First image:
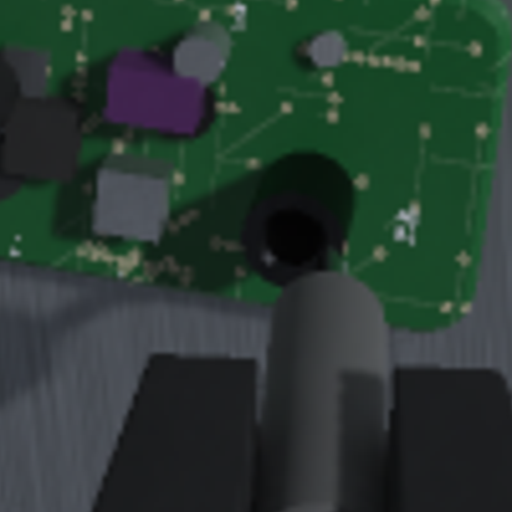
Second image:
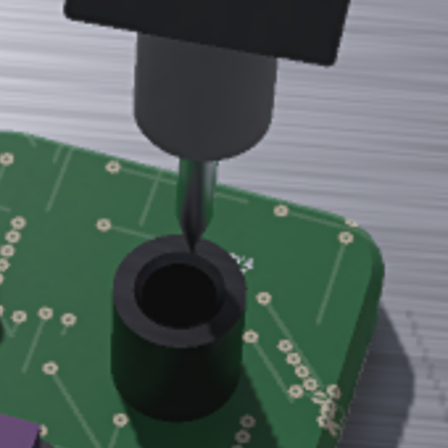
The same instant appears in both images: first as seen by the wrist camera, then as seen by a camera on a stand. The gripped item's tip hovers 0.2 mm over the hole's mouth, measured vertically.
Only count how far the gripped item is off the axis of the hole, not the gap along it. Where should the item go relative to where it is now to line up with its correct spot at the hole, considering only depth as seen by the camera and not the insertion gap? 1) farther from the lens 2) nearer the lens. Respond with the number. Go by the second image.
2
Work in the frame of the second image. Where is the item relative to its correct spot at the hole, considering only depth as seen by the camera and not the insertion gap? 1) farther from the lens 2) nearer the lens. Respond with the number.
1
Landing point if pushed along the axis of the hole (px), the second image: (191,250)
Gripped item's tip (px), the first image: (330,247)
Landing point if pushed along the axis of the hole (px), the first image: (330,246)
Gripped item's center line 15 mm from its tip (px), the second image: (203,104)
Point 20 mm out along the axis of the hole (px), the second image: (189,120)
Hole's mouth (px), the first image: (292,241)
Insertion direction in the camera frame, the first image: [0.15, -0.23, 0.96]
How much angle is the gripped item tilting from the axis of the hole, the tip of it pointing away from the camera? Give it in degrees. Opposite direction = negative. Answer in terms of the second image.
-5.8
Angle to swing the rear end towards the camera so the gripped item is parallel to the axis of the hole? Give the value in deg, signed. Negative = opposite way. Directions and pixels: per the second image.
5.8
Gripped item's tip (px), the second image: (191,249)
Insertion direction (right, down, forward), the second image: [-0.01, 0.59, 0.81]
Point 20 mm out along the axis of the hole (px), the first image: (257,348)
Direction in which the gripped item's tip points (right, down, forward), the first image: [0.05, -0.23, 0.97]
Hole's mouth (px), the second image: (179,290)
